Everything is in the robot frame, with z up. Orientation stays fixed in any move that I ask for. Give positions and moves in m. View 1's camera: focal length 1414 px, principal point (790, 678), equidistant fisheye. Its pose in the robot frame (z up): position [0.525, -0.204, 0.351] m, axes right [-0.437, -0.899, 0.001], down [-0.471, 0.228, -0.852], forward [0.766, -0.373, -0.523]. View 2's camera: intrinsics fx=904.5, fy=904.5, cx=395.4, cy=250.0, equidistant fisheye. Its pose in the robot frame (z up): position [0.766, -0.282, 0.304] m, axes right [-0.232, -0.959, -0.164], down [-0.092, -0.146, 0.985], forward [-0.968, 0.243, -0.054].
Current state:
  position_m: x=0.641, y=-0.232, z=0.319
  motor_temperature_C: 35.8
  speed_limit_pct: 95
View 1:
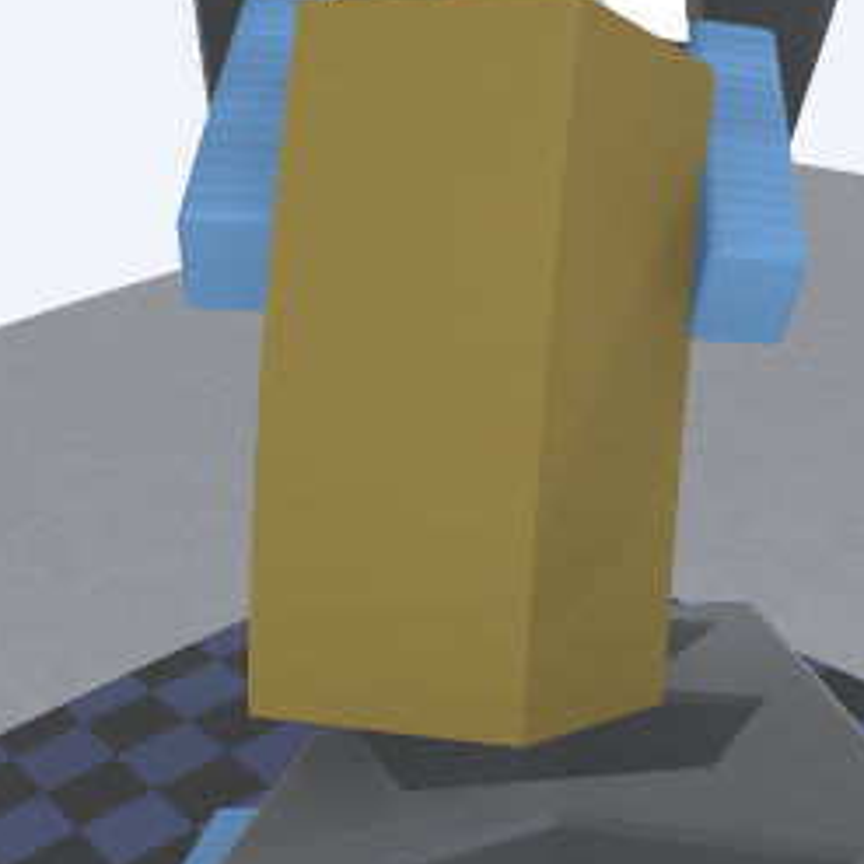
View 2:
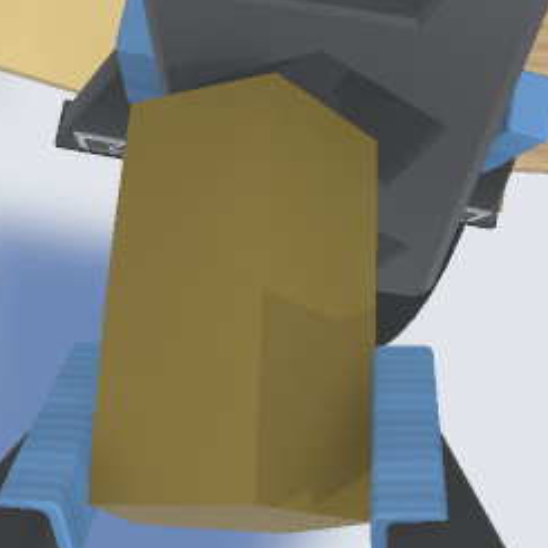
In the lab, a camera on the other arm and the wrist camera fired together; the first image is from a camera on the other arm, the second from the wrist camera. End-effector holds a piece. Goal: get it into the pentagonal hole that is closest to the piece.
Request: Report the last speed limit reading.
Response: 95%

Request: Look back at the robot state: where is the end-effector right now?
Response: x=0.641, y=-0.232, z=0.319
